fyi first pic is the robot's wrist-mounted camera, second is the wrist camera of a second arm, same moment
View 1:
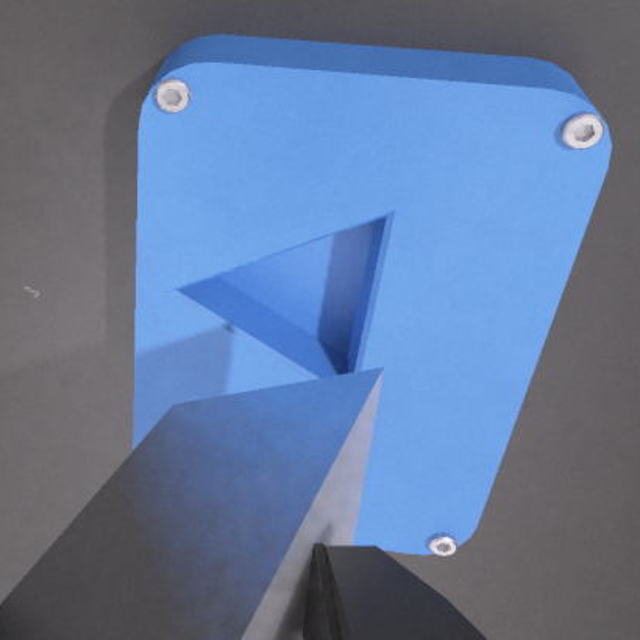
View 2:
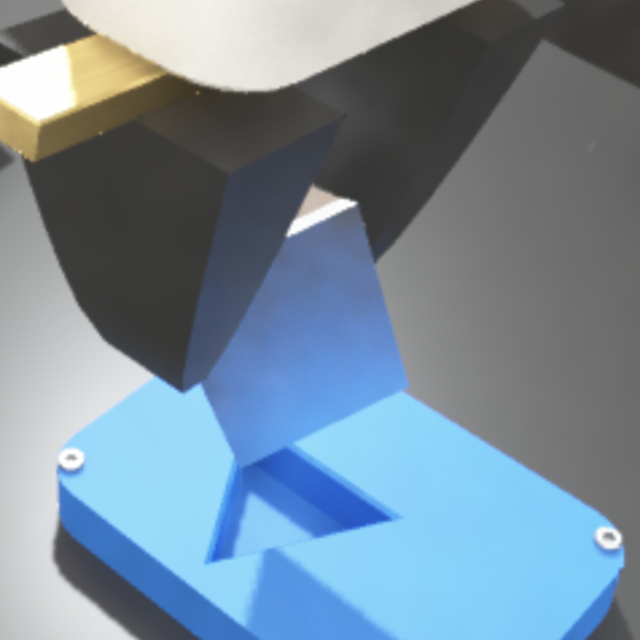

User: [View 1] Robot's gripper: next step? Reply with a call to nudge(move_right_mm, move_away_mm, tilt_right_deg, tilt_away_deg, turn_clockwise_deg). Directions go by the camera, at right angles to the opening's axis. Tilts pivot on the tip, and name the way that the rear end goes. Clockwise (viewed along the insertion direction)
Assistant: nudge(-0.3, -2.1, 19, 7, 2)

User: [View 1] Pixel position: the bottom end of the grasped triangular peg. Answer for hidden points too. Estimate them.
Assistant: [299, 442]

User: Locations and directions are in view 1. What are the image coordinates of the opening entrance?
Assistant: [301, 308]

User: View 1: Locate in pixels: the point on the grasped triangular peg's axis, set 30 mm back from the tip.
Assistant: [212, 587]

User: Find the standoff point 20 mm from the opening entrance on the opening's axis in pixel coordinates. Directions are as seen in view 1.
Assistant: [299, 382]

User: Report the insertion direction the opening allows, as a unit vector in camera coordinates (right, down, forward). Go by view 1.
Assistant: [0.17, -0.53, 0.83]

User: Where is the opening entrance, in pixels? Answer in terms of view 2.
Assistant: [284, 495]

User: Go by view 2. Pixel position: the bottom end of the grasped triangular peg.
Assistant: [304, 391]

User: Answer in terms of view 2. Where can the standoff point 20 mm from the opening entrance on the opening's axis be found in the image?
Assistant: [291, 427]

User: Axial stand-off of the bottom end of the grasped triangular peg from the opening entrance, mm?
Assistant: 30.9 mm

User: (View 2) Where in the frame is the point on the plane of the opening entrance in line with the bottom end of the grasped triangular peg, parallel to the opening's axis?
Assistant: [294, 499]

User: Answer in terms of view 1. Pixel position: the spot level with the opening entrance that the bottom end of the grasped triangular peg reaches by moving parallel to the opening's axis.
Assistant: [303, 317]

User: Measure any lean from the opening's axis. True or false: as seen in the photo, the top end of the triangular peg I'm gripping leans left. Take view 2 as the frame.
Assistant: True

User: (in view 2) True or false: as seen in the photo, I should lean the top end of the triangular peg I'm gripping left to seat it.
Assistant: False
